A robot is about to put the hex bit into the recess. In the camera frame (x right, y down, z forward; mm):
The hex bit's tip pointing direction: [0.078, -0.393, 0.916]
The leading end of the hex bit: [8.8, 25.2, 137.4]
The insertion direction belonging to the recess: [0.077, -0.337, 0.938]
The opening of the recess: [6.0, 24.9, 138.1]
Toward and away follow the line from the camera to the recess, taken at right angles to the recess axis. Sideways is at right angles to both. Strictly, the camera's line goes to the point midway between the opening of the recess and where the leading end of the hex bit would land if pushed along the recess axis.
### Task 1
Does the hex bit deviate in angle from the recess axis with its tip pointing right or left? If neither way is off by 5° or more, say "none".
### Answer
none

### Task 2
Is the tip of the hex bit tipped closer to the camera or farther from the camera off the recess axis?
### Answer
closer

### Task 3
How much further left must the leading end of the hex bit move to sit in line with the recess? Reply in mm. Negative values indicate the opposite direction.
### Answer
3
